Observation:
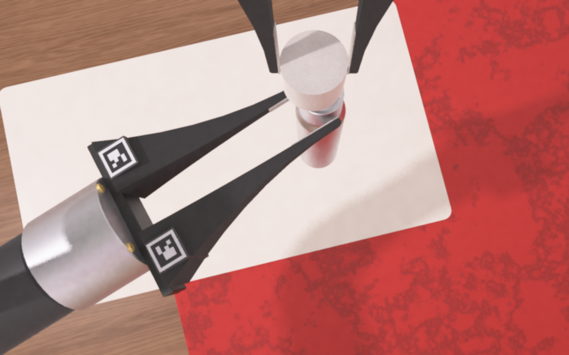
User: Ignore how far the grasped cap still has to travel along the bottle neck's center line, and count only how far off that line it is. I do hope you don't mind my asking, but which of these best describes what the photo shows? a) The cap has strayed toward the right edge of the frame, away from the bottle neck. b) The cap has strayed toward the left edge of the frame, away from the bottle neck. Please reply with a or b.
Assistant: b
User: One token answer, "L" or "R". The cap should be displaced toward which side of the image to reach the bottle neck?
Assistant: R
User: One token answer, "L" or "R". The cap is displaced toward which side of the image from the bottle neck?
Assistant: L
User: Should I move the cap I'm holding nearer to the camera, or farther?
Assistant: I should move it farther.
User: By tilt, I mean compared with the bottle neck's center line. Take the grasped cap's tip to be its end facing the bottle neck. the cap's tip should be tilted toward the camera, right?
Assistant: yes
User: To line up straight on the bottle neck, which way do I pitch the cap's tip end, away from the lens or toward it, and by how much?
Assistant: Toward the lens, 2.2°
